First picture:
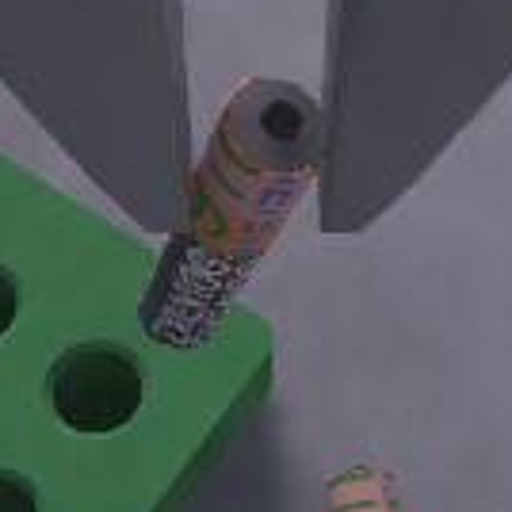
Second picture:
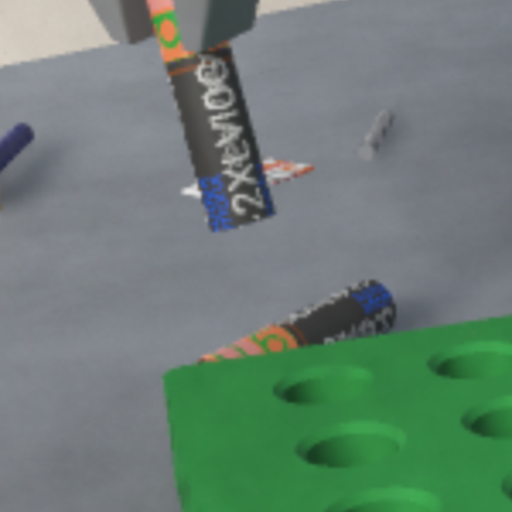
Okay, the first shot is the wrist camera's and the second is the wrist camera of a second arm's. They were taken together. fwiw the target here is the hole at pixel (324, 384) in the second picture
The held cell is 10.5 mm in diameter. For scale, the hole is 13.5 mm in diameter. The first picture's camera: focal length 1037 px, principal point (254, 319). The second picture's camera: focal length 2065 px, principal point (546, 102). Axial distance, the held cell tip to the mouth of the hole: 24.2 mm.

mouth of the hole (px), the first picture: (96, 388)
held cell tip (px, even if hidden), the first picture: (177, 312)
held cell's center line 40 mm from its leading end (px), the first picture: (266, 147)
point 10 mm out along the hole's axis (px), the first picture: (86, 362)
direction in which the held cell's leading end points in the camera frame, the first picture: [-0.27, 0.38, 0.88]
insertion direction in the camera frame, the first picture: [0.00, 0.42, 0.91]
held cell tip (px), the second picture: (243, 223)
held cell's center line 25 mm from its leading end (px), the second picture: (201, 68)
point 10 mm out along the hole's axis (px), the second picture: (318, 323)
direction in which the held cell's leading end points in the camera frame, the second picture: [0.26, 0.97, 0.04]
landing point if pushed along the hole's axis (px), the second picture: (259, 369)
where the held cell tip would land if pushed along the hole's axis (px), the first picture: (188, 381)

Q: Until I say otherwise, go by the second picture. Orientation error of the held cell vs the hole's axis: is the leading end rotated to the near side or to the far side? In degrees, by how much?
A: near side, 13.1 degrees

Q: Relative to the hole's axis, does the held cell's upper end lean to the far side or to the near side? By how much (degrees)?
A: far side, 13.1 degrees

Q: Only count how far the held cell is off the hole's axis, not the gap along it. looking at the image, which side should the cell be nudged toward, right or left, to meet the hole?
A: right

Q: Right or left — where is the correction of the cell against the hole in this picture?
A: Right

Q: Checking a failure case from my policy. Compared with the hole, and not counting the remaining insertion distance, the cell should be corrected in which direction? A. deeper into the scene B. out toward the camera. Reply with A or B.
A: B

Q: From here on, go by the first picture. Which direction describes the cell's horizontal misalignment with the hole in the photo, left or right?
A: Right

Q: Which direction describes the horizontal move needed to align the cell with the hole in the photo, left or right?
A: Left
